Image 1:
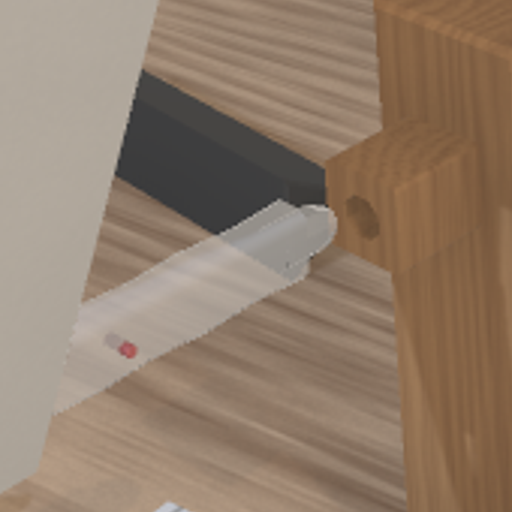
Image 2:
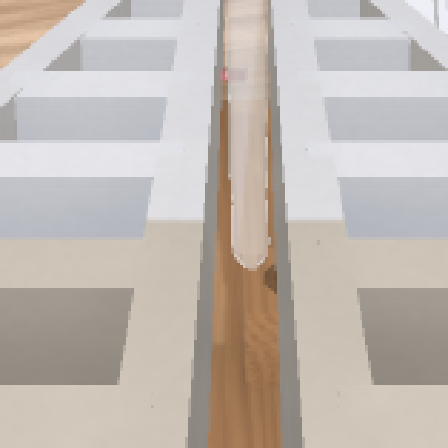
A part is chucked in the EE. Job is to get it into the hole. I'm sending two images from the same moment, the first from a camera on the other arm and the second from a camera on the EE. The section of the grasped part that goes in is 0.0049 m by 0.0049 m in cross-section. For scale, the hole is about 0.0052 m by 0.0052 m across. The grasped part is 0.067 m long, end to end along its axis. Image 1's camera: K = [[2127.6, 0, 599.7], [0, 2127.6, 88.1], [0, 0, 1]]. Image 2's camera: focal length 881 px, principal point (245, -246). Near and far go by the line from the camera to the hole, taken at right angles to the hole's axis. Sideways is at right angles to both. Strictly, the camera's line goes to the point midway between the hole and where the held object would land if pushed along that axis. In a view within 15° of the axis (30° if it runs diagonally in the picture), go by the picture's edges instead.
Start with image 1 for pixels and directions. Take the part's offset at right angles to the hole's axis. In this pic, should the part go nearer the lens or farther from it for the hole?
Farther
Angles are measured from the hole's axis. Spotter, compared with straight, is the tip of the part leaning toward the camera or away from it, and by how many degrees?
Away from the camera, 2°
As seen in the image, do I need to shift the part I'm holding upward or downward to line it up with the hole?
downward
